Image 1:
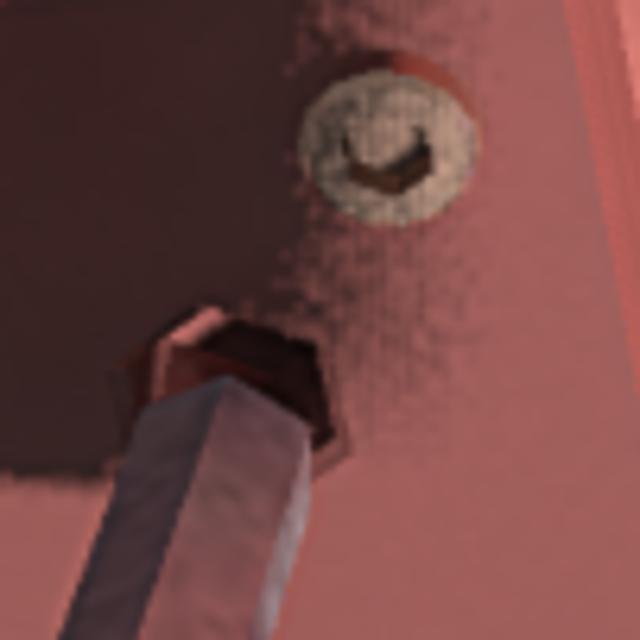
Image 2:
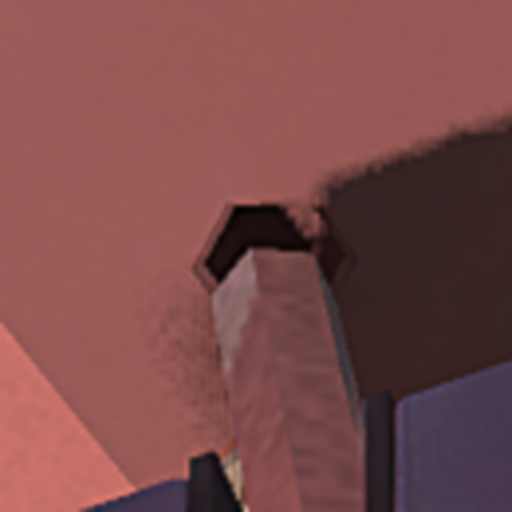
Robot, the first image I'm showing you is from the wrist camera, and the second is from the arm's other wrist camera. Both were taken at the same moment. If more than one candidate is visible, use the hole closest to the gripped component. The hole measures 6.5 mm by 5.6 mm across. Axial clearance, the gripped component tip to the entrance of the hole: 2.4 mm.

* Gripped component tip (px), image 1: (228, 453)
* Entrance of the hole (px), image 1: (229, 412)
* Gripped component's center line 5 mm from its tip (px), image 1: (194, 552)
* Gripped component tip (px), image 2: (273, 296)
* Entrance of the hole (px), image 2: (275, 264)
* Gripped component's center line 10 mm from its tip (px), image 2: (298, 418)
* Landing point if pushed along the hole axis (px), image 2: (272, 269)
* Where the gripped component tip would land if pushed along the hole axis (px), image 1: (236, 406)
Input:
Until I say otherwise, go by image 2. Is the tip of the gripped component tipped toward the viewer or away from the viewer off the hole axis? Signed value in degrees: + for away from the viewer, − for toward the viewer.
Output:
0
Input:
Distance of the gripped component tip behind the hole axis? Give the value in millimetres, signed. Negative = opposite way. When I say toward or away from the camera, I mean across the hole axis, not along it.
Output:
+0.3
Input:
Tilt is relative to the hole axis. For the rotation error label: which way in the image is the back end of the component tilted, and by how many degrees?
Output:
Right, 5°
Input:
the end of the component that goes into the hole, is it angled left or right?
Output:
left
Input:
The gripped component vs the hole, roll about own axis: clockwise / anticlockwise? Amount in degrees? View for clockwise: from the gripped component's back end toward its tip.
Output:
12° clockwise
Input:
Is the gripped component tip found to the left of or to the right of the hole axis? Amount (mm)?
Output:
0.1 mm left
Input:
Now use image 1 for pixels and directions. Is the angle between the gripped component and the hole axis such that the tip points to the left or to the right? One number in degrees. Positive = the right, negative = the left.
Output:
+5
